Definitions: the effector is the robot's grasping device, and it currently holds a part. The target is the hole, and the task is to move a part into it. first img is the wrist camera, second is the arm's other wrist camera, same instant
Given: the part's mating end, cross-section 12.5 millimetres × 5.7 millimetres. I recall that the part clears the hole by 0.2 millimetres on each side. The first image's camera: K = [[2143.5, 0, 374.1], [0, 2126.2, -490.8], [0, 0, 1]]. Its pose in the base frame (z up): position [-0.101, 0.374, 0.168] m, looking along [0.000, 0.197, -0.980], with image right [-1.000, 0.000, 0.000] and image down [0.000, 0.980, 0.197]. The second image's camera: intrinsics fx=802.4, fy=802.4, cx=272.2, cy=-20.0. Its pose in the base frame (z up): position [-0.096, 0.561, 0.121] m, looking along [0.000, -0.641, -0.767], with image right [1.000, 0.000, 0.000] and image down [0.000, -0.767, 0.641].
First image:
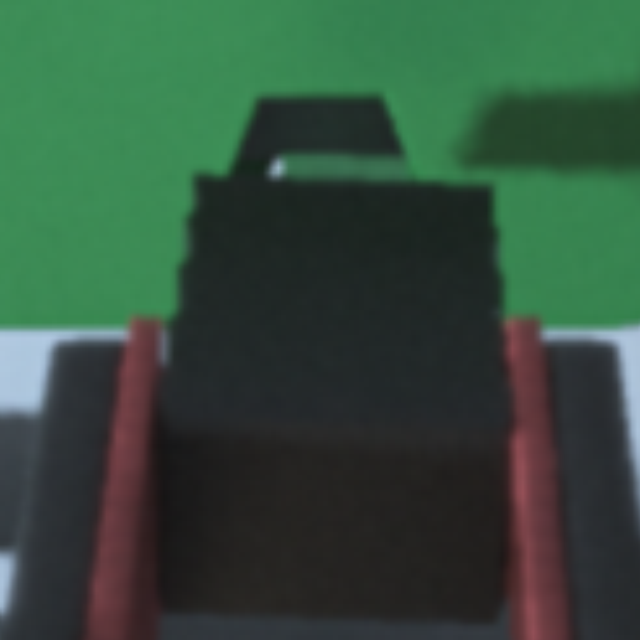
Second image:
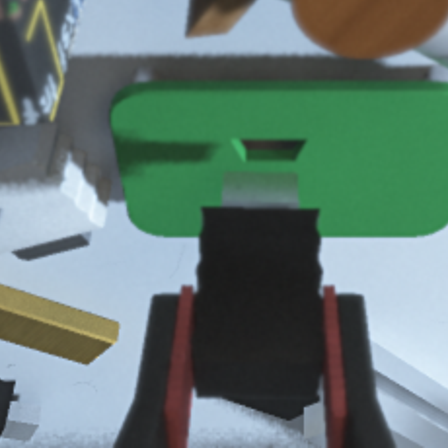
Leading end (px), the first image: (342, 193)
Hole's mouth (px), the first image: (322, 137)
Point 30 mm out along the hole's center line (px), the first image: (309, 395)
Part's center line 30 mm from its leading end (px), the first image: (334, 481)
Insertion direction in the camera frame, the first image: [0.00, -0.20, 0.98]
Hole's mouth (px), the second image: (269, 150)
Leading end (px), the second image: (260, 181)
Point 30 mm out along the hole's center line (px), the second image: (268, 312)
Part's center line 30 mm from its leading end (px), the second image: (257, 357)
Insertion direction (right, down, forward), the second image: [0.00, -0.64, 0.77]
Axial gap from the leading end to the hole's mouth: 6.9 mm
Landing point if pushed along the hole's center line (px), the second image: (260, 149)
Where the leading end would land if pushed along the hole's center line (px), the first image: (344, 142)
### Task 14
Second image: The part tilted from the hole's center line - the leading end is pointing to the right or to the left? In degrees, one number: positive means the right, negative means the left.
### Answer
0
